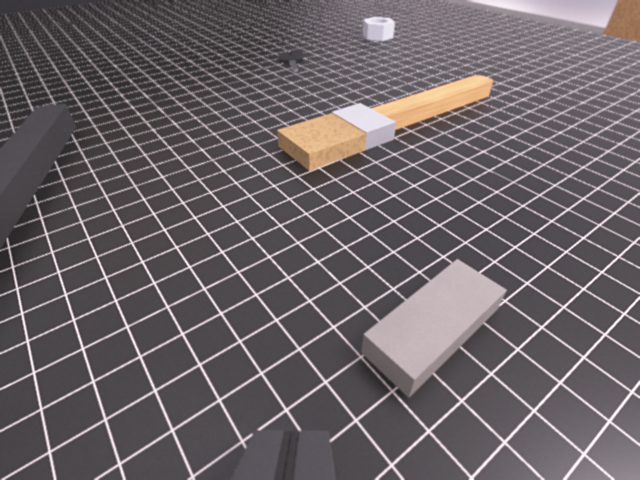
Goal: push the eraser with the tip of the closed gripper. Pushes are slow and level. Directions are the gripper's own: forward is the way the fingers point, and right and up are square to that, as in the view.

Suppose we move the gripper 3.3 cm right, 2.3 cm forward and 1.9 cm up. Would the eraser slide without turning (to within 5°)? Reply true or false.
true

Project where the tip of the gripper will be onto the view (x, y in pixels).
(391, 361)

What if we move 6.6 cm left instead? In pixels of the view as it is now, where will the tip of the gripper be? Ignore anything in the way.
(72, 446)

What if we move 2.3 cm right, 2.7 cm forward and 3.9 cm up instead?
(362, 301)

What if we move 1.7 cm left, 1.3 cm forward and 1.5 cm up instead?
(243, 381)
